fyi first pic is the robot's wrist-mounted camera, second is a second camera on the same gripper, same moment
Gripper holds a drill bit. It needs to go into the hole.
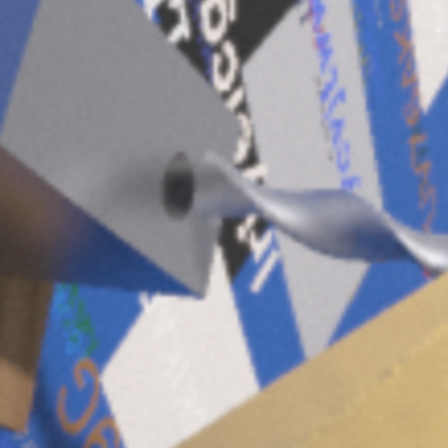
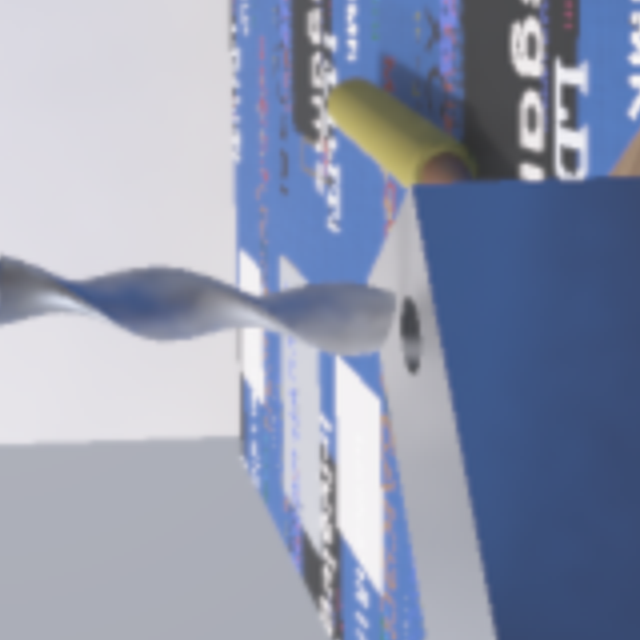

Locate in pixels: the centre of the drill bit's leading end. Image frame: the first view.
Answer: (204, 182)

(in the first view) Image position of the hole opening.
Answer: (178, 187)

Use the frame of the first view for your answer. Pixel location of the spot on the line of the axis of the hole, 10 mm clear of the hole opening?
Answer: (250, 193)

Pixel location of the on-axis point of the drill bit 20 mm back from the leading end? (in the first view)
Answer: (346, 226)

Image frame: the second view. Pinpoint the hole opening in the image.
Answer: (410, 335)

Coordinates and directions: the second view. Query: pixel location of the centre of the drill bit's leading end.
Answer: (384, 322)

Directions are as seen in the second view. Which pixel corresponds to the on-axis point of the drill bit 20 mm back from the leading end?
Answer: (207, 307)

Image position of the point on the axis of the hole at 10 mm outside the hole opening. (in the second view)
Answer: (317, 339)

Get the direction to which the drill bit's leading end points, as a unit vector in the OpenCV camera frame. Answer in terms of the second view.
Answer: [0.99, 0.09, 0.11]

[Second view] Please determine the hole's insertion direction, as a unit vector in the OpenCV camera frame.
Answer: [1.00, -0.04, -0.04]

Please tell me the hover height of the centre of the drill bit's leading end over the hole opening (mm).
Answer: 2.1

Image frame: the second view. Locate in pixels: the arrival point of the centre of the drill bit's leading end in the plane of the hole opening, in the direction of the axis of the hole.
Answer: (403, 321)

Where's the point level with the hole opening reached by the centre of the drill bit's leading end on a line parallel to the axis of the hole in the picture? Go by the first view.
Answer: (190, 181)

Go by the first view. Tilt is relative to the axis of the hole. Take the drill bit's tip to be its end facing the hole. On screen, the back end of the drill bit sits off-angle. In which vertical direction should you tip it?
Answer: Up

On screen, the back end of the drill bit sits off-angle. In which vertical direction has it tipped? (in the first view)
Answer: Down

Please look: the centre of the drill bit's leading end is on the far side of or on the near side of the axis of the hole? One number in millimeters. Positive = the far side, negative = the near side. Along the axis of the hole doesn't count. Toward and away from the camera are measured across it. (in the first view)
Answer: 2.9

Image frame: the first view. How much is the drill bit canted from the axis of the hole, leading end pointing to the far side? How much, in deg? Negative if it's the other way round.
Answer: 1
